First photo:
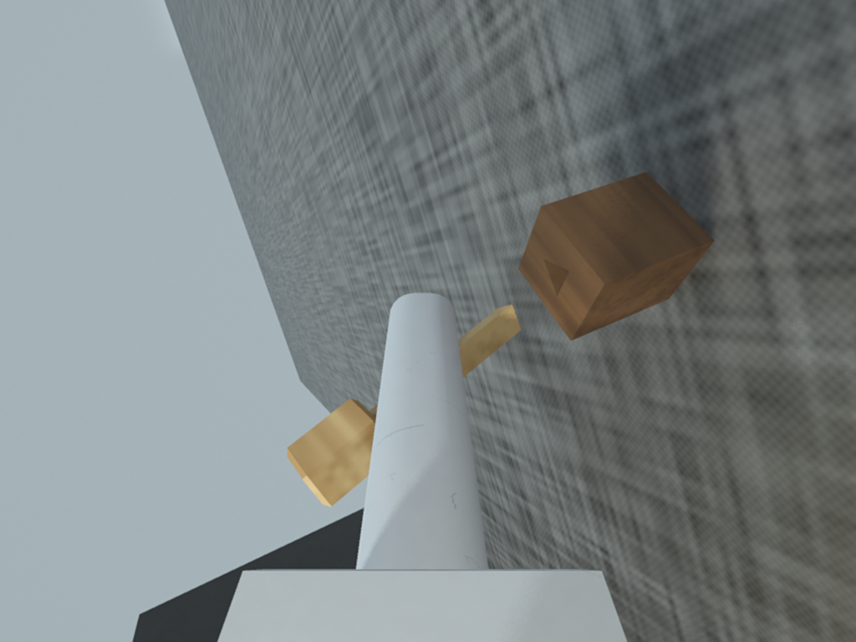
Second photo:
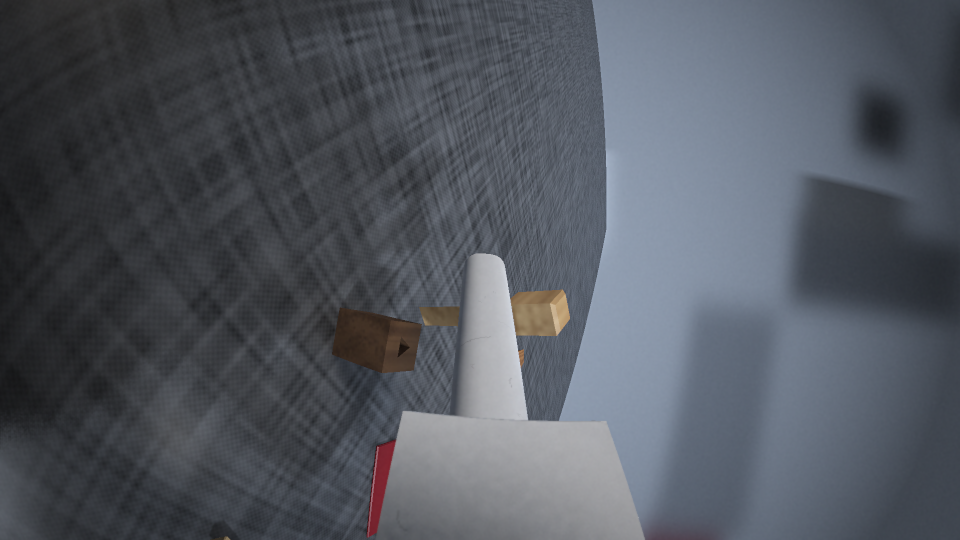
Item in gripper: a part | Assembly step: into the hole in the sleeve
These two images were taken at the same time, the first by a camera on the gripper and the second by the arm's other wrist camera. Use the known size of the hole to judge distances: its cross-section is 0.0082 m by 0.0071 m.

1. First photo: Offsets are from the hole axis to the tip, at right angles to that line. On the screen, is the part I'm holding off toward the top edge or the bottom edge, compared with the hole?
bottom
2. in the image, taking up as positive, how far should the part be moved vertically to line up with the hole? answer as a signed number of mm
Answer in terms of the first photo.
+4 mm
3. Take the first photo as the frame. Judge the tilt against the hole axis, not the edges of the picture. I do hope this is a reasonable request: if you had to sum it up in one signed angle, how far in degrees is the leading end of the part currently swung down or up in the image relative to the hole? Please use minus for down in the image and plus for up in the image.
+16°
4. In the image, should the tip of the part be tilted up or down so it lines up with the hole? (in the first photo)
down
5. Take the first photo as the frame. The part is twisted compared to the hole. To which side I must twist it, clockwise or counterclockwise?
Clockwise
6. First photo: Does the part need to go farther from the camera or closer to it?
Closer to the camera, by 14 mm.
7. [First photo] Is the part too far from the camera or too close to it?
Too far from the camera, by 14 mm.
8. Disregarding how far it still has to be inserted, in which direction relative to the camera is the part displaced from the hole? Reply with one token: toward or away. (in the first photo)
away
